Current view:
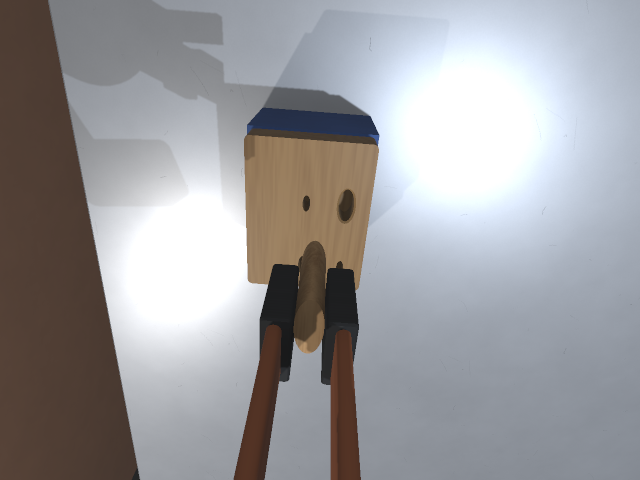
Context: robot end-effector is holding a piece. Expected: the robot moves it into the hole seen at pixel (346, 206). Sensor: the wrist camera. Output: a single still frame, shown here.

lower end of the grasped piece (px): (313, 265)
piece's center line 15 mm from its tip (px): (311, 293)
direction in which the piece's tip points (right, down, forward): [0.03, -0.49, 0.87]
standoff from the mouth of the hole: 80.4 mm
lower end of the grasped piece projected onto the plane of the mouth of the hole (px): (319, 179)
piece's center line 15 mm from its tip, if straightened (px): (311, 293)
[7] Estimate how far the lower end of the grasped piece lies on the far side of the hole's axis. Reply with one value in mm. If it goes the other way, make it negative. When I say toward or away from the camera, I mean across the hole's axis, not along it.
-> -15.2
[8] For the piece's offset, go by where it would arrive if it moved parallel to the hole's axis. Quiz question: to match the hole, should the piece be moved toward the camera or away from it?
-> Away from it
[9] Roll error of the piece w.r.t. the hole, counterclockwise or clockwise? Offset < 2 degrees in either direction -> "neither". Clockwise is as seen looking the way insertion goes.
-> neither
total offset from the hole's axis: 20.4 mm
